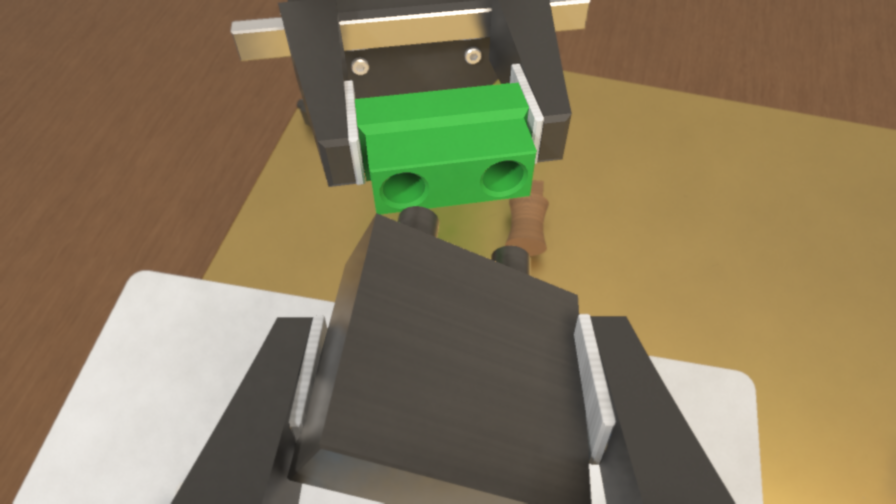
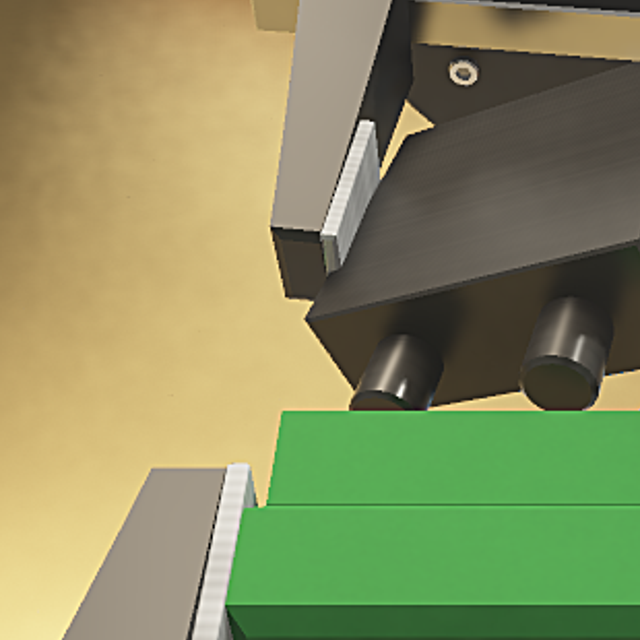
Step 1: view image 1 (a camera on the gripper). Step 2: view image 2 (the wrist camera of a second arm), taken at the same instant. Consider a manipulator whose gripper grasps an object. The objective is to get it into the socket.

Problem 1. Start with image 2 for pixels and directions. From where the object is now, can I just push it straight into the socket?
Not yet. Swing the object's rear end 15° left, pivoting on its leading end. Turn it 27° counterclockwise, as seen from its rear end. Move the object 5 mm closer to the camera. Then guide it straight in.
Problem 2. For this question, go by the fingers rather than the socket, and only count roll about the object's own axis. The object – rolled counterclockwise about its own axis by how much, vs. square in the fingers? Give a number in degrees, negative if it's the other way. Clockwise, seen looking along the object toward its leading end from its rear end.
-27
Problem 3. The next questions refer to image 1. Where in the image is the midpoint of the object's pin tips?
[466, 237]
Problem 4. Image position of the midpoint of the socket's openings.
[454, 185]
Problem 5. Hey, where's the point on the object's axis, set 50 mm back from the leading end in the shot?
[440, 491]
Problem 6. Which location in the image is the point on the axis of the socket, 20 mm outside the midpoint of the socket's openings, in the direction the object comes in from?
[472, 257]
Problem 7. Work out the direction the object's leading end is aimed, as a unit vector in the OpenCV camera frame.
[0.09, -0.76, 0.64]
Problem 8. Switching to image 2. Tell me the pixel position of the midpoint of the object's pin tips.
[466, 406]
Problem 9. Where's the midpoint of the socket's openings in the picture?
[470, 455]
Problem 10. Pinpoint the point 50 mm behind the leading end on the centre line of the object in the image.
[562, 147]
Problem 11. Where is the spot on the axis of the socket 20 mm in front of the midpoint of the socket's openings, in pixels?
[470, 316]
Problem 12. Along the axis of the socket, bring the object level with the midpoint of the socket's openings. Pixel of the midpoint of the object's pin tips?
[466, 487]
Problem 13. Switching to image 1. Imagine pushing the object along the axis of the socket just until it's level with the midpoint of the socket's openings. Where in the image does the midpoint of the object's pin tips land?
[456, 200]
